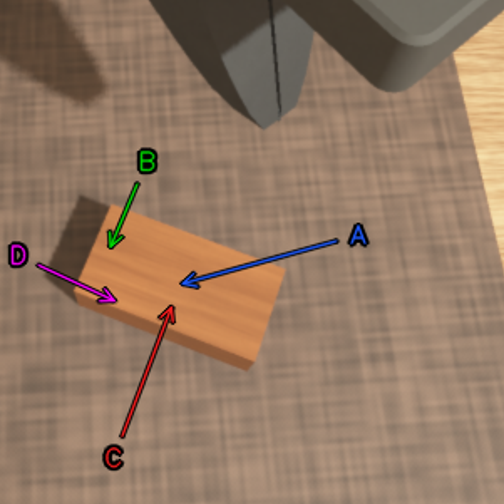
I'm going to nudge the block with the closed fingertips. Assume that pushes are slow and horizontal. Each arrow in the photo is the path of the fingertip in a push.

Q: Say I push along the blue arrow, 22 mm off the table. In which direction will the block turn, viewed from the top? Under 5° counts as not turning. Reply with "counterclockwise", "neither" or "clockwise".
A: clockwise
